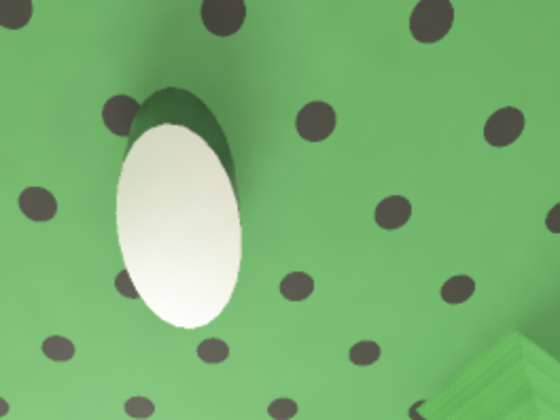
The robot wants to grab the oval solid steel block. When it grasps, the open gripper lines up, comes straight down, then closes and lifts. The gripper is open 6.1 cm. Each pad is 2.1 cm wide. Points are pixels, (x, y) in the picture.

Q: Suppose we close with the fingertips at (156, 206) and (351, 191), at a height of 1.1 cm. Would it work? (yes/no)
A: no
